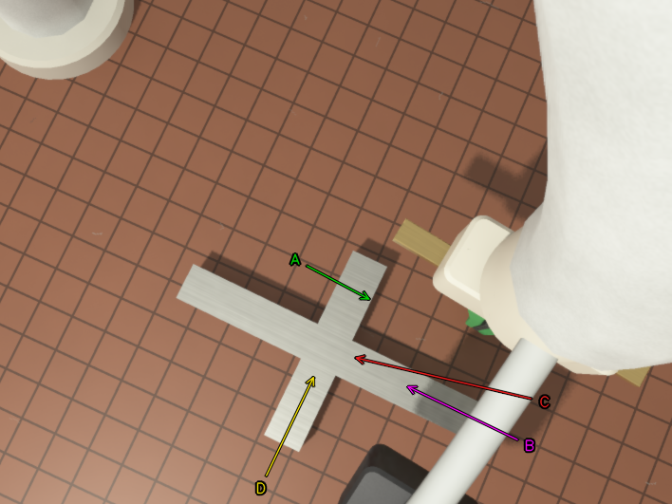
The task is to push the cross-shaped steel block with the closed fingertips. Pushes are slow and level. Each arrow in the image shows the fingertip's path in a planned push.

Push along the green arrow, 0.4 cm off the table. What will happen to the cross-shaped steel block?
It slides, and turns clockwise by about 20° (seen from above).

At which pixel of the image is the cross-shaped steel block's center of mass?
[326, 349]

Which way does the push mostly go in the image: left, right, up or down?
right

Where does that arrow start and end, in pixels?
From [306, 265] to [368, 298]
